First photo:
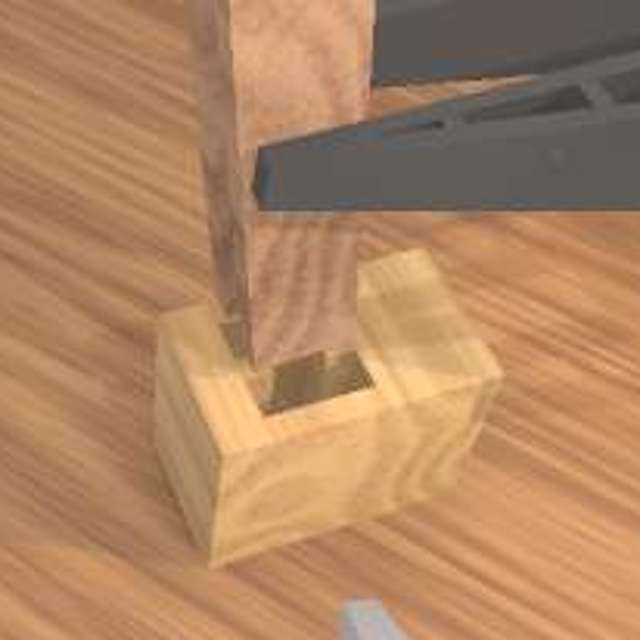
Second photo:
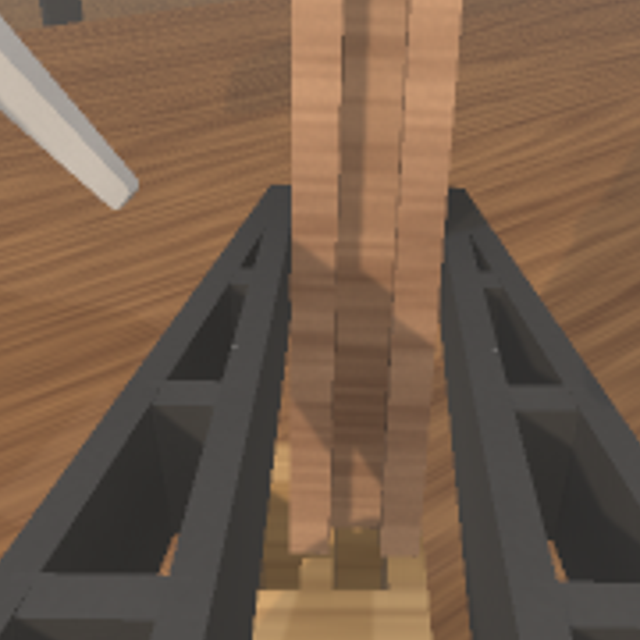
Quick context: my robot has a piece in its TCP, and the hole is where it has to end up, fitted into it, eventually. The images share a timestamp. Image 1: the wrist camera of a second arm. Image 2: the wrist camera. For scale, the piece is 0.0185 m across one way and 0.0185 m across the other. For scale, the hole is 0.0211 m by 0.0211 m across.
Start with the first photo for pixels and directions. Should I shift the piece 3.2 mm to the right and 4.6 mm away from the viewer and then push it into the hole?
No. That move goes the wrong way. Swing the piece's top 7.3° to the right and 3.0° away from the viewer, pivoting on its tip. Move the piece 3.2 mm to the right and 4.6 mm toward the viewer. Then push it straight in.
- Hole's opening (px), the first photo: (295, 355)
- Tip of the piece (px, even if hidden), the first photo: (284, 318)
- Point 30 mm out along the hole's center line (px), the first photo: (320, 233)
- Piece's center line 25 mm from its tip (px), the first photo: (281, 217)
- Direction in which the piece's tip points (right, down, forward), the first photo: [0.07, 0.53, 0.85]
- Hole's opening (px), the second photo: (318, 531)
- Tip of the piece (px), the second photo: (355, 514)
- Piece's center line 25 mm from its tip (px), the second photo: (360, 372)
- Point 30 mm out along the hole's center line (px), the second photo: (316, 379)
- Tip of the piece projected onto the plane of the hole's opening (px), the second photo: (354, 530)
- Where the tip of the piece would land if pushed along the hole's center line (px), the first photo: (281, 331)
